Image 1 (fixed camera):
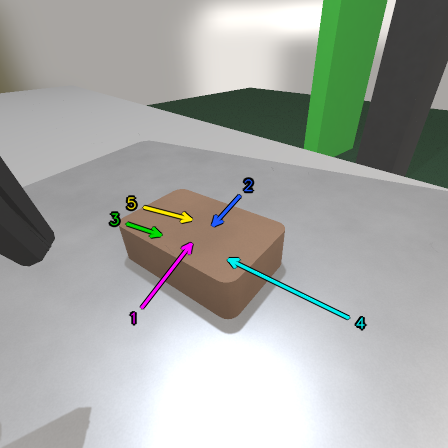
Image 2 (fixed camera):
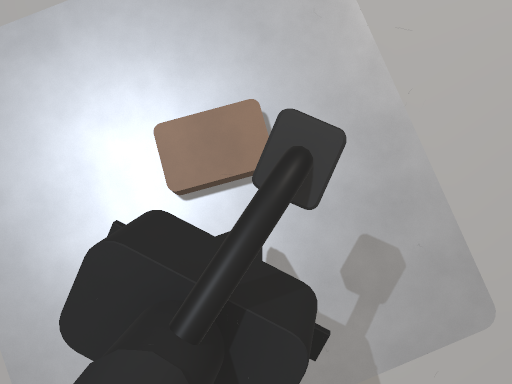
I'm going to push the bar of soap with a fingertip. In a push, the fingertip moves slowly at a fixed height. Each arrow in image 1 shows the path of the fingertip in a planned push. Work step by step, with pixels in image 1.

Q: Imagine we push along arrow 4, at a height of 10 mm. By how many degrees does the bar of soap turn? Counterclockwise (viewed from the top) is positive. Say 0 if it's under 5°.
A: Center of mass: (200, 241)
Path: (348, 317) to (229, 259)
The line of the push goes through the center of mass.
That leaves almost no lever to turn it.
Answer: 0
